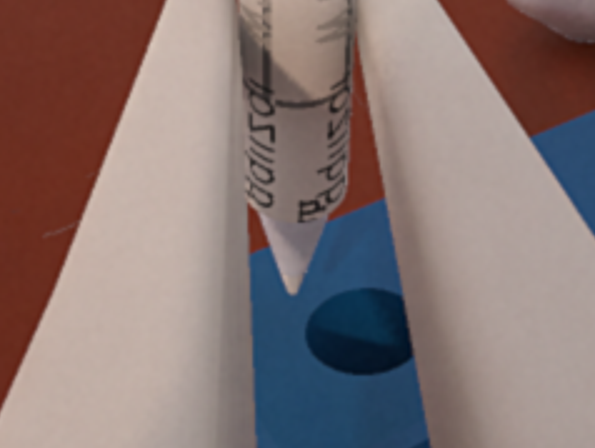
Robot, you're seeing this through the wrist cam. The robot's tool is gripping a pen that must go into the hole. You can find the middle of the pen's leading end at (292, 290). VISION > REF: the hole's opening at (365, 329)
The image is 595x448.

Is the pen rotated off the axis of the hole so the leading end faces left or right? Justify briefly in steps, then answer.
Leading end at (292, 290)
30 mm back along its center line: (296, 82)
If it were straight, that would be at (263, 48)
The difference has a component of 30.3 px right
At about 10.34 px/mm, that's 30.3 / 10.34 = 2.9 mm
Its rear end leans asin(2.9 / 30) = 6° that way, so its leading end points left
=> Left

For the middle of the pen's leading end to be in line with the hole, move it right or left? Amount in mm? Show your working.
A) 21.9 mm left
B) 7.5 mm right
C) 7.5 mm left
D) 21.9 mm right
Leading end at (292, 290), hole at (365, 329)
Gap along the axis ≈ 7.2 mm
Pushed straight in, it lands at (298, 341)
Its miss has a component of 67.1 px left
Scale that way ≈ 8.96 px/mm
Offset = 67.1 / 8.96 = 7.5 mm
=> B

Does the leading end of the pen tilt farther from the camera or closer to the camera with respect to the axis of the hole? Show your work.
Leading end at (292, 290)
30 mm back along its center line: (296, 82)
If it were straight, that would be at (263, 48)
The difference has a component of 31.0 px closer to the camera
At about 5.16 px/mm, that's 31.0 / 5.16 = 6.0 mm
Its rear end leans asin(6.0 / 30) = 12° that way, so its leading end points farther from the camera
=> Farther

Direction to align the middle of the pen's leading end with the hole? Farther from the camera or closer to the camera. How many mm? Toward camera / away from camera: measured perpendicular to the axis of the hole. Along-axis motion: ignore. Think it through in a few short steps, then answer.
Leading end at (292, 290), hole at (365, 329)
Gap along the axis ≈ 7.2 mm
Pushed straight in, it lands at (298, 341)
Its miss has a component of 5.3 px closer to the camera
Scale that way ≈ 6.5 px/mm
Offset = 5.3 / 6.5 = 0.8 mm
=> 0.8 mm farther
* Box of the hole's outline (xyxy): [305, 288, 425, 375]
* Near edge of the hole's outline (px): (371, 374)
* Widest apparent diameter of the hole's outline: 120 px
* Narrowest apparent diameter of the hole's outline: 87 px
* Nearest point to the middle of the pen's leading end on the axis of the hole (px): (360, 278)
